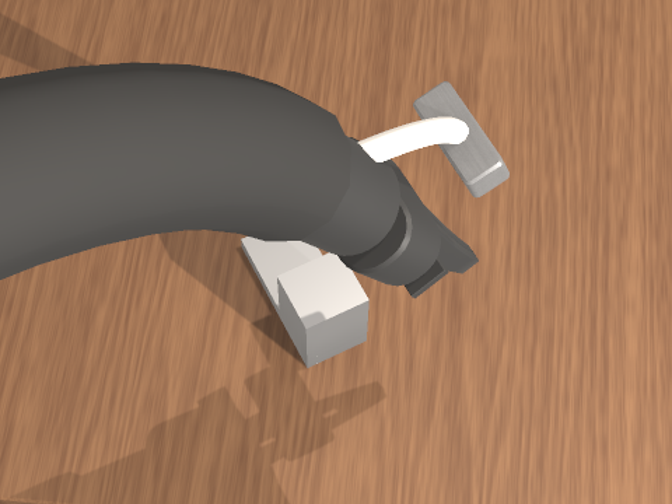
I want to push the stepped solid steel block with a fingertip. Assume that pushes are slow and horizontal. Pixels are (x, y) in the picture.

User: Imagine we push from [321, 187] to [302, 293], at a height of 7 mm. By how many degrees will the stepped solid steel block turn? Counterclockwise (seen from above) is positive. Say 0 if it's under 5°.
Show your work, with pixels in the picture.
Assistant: In the picture, it goes mostly down.
The center of mass is at [315, 299]. Projected to the push's height, it's at [315, 311].
The push's line passes left of the center of mass.
Pushing down, left of the center of mass, turns it counterclockwise.
Answer: 45
